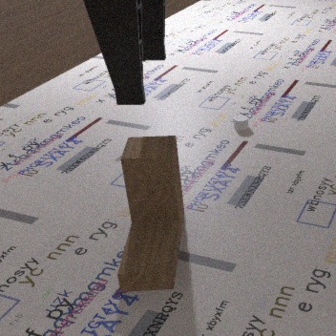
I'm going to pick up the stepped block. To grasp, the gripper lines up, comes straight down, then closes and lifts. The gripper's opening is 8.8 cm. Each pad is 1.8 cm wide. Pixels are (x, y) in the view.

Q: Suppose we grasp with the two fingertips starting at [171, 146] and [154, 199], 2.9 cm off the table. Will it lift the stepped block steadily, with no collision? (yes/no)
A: no
